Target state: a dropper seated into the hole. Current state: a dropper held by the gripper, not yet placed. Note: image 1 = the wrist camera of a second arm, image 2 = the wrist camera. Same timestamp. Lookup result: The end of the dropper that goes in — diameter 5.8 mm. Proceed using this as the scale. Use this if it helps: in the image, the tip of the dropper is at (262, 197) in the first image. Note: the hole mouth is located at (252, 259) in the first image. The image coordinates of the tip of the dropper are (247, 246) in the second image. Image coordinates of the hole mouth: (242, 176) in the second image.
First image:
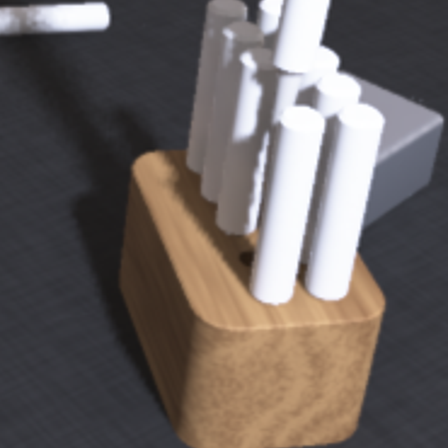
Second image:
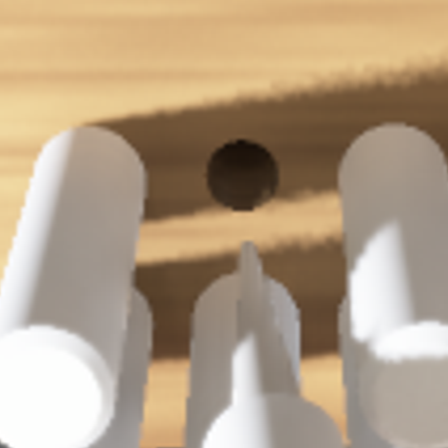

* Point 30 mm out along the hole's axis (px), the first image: (270, 148)
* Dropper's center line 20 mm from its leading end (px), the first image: (279, 118)
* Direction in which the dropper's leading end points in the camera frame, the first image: [-0.14, 0.89, 0.43]
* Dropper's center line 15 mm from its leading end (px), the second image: (258, 332)
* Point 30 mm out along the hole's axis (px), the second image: (239, 307)
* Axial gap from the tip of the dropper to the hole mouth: 16.5 mm
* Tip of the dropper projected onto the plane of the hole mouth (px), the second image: (248, 178)
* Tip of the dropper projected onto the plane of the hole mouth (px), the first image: (252, 257)
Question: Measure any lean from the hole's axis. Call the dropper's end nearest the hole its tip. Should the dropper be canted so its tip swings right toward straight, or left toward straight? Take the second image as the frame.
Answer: Right
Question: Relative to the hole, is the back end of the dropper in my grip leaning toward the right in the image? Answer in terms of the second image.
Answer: Yes
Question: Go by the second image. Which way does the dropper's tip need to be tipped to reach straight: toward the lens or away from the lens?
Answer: Away from the lens, by 4°.
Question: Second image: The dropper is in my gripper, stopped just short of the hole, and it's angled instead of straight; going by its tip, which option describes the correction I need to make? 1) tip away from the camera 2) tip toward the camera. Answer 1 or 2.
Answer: 1
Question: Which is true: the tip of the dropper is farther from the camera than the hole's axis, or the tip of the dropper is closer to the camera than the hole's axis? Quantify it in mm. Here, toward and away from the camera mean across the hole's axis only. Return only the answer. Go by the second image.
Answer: 0.2 mm farther
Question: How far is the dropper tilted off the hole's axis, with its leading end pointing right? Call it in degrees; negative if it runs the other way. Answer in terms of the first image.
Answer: -2
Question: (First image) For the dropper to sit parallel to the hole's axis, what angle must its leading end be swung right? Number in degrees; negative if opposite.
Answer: 2
